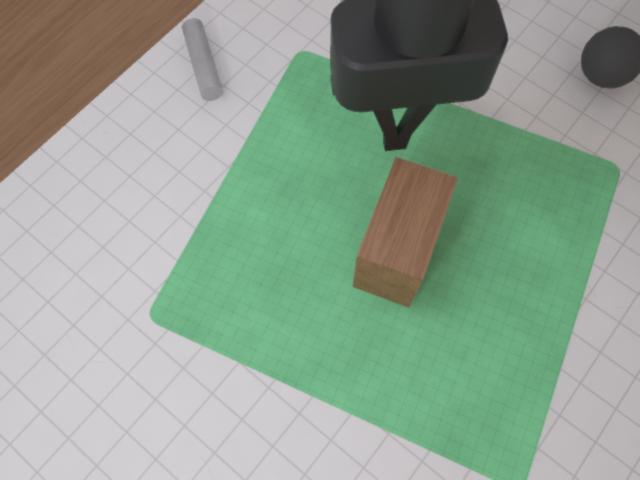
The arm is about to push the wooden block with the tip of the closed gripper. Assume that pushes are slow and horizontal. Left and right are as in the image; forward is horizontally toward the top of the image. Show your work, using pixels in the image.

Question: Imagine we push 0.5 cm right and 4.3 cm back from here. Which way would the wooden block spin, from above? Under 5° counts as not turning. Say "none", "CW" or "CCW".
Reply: Center of mass: [402, 234]
Path: [394, 145] to [403, 191]
Looking along the push, its line passes 0.1 cm left of the center of mass.
That leaves almost no lever to turn it.
Answer: none
